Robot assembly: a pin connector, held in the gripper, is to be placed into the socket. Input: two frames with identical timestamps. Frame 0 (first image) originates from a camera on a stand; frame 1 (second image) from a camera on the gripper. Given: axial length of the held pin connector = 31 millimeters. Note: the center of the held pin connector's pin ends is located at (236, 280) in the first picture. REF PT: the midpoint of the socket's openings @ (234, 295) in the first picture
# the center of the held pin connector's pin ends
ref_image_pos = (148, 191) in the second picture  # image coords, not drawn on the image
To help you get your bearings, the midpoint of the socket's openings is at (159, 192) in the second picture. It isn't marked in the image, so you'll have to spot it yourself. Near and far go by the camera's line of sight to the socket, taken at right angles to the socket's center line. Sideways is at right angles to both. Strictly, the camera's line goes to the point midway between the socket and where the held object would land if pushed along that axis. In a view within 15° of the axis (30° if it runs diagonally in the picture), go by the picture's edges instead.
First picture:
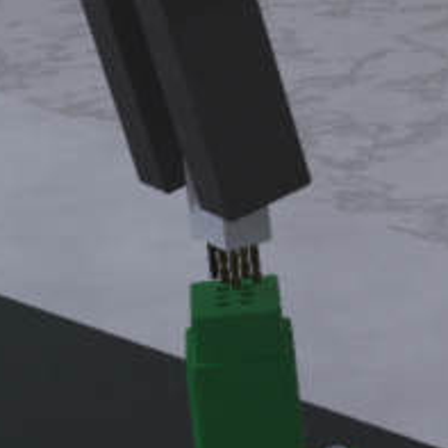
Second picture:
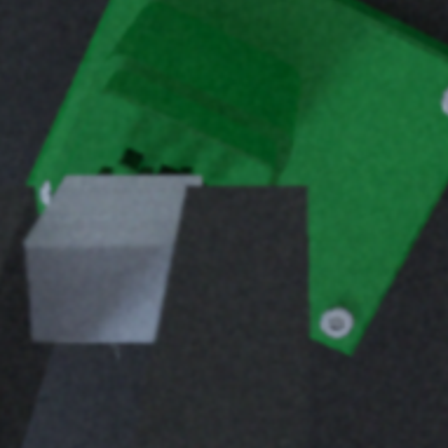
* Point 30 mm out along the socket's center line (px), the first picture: (220, 162)
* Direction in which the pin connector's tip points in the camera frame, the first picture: [0.08, 0.95, 0.29]
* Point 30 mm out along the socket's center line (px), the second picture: (120, 287)
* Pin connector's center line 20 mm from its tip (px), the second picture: (122, 251)
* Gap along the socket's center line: 3 mm
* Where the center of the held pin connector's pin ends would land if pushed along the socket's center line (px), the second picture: (151, 183)
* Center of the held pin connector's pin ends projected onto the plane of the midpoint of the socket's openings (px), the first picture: (237, 292)
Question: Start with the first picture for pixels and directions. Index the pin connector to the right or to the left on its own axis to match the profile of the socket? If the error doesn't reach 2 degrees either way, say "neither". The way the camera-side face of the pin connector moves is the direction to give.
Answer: Left
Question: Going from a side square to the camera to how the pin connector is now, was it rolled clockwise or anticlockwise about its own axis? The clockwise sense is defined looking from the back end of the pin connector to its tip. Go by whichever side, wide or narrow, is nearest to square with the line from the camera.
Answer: Anticlockwise
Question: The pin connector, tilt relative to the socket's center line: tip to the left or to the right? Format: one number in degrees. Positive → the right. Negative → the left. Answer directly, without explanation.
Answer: 0
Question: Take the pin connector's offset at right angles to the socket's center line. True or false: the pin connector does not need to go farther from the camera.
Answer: True
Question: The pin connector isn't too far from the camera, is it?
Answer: Yes, it is.
